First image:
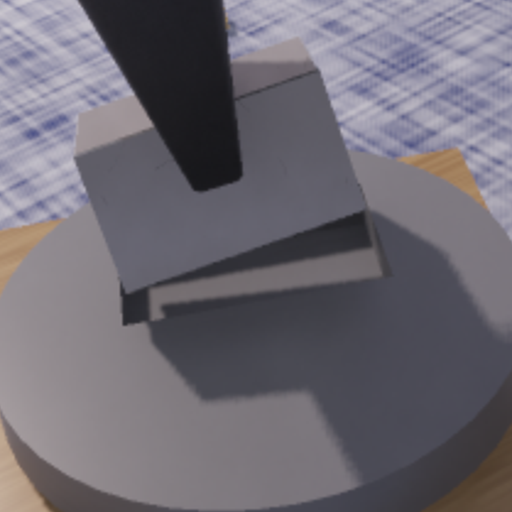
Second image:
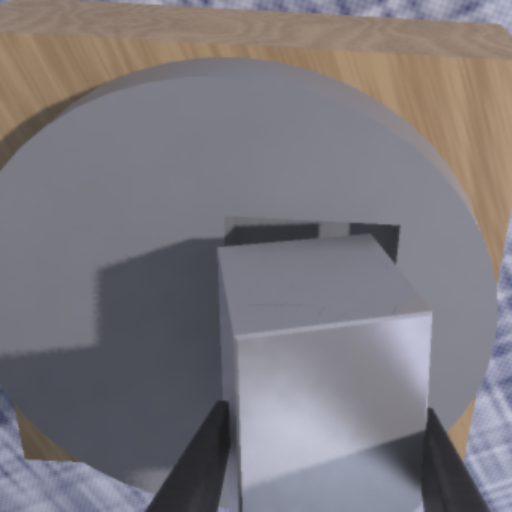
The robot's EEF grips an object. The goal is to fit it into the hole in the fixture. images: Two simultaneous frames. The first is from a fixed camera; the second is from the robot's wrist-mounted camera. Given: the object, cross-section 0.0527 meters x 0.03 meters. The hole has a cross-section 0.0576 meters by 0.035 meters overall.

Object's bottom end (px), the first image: (240, 226)
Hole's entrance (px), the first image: (247, 250)
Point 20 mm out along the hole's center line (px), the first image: (235, 176)
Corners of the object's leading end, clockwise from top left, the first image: (127, 241), (342, 165), (365, 210), (128, 293)
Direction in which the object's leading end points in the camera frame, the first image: [0.33, 0.92, 0.23]
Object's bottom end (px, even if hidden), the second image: (296, 359)
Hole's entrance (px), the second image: (307, 335)
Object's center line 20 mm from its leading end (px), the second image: (318, 424)
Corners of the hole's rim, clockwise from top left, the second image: (224, 215), (400, 225), (377, 437), (228, 429)
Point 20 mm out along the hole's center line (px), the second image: (301, 408)
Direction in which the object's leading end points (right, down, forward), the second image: [-0.25, -0.24, 0.94]
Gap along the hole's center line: 8.1 mm
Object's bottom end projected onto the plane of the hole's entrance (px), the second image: (298, 332)
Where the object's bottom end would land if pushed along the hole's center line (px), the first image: (245, 256)
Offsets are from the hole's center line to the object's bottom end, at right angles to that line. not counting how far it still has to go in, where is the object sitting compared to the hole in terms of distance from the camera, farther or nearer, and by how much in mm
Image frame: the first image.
nearer, 1.8 mm
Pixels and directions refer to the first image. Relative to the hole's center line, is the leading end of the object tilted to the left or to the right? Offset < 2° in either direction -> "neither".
Right
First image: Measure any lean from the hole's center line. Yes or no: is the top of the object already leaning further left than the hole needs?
yes
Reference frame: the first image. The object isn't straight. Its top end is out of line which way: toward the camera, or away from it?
away
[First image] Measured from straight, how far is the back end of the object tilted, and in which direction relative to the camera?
15°, away from the camera
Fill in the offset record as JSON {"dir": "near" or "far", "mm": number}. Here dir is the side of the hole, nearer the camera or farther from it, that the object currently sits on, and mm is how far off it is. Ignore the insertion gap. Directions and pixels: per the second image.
{"dir": "near", "mm": 0.7}
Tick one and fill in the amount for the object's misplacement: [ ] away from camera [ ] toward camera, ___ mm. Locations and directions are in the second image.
Toward camera, 0.7 mm
